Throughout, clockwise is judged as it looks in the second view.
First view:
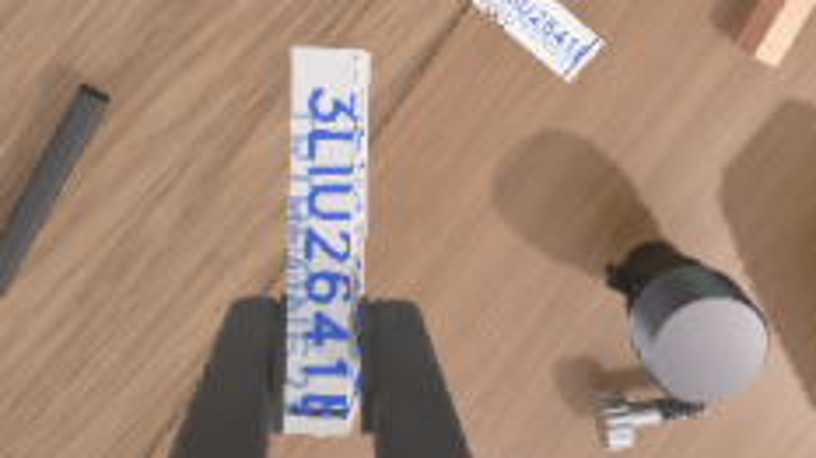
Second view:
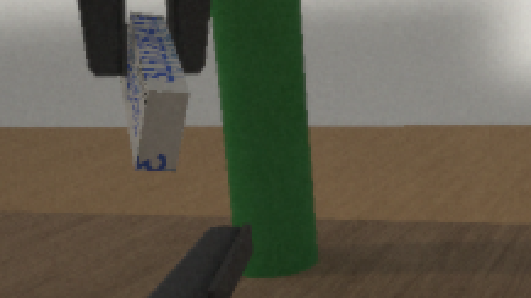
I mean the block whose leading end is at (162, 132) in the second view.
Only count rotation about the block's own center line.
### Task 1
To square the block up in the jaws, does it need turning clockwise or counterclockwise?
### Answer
counterclockwise

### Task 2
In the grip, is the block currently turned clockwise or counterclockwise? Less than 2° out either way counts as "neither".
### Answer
clockwise
